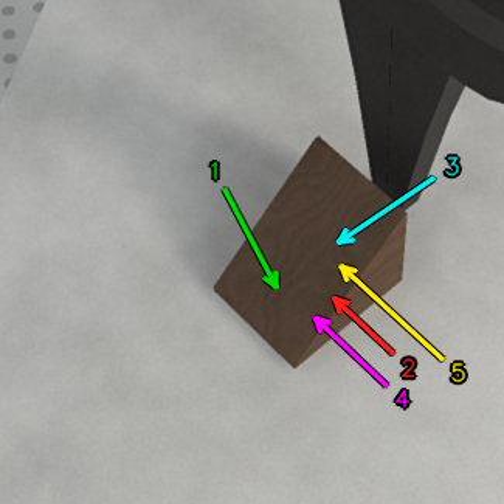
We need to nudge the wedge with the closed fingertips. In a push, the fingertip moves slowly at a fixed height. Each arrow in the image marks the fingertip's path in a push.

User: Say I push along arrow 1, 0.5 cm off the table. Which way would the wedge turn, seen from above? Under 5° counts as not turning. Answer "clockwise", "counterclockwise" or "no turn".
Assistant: counterclockwise
